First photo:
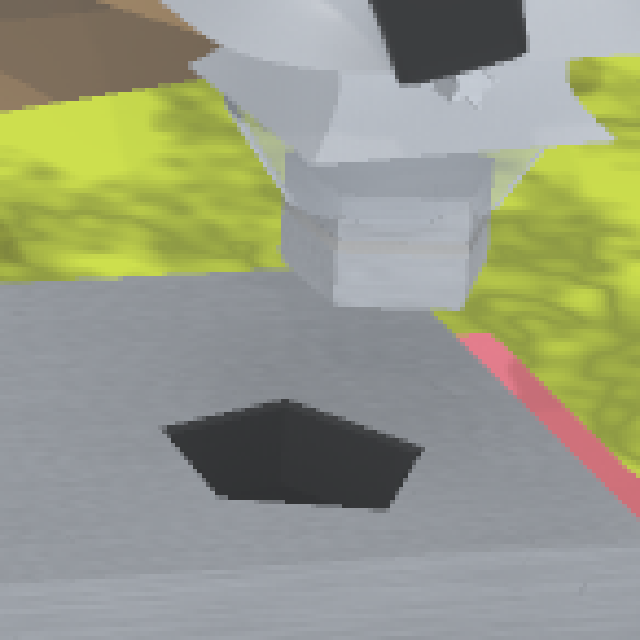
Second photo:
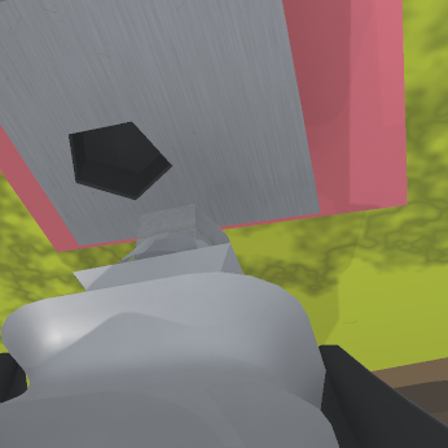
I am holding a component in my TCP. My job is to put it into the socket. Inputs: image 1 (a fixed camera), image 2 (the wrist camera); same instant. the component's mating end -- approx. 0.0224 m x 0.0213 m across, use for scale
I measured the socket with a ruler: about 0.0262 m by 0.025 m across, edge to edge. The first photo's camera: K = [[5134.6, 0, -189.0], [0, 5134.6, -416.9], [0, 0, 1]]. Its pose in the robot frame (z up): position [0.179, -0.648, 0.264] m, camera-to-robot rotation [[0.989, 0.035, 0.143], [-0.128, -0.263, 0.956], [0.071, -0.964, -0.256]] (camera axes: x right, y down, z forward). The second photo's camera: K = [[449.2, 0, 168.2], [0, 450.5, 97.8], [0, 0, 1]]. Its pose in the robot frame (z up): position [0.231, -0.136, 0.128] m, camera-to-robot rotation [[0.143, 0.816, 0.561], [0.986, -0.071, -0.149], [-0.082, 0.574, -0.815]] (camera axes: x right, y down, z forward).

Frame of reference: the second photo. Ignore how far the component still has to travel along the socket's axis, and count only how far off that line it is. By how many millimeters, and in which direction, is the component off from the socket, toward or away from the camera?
7.4 mm away from the camera
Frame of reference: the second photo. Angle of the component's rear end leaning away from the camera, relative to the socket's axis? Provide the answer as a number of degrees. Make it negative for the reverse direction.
-2
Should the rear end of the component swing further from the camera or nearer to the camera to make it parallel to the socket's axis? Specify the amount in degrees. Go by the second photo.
Further, 2°
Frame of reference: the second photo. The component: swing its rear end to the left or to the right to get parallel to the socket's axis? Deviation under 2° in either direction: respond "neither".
neither
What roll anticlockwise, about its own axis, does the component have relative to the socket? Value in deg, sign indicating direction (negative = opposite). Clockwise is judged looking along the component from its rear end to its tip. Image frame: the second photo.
2
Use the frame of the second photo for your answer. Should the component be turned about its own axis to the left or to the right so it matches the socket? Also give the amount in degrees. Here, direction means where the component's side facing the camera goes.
Right, 2°
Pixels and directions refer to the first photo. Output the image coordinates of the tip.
(386, 277)
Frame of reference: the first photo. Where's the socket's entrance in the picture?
(295, 455)
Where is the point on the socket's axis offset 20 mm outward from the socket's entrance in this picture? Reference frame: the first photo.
(313, 276)
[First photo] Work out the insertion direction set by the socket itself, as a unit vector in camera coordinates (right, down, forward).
[-0.07, 0.96, 0.26]
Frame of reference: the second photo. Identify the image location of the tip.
(180, 233)
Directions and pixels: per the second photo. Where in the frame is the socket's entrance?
(116, 162)
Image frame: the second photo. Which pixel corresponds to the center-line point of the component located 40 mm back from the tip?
(173, 421)
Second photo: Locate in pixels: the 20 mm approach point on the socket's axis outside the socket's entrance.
(101, 224)
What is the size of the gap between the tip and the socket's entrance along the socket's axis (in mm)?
13.4 mm
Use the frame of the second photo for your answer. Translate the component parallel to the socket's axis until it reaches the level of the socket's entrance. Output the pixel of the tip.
(183, 193)
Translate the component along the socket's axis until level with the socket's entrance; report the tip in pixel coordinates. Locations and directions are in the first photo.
(374, 393)
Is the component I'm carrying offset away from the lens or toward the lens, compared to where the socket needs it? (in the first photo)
It's offset away from the lens.
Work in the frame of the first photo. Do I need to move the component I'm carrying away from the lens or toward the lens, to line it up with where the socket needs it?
I need to move it toward the lens.
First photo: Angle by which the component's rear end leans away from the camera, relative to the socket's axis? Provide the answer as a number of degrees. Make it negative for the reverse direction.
1
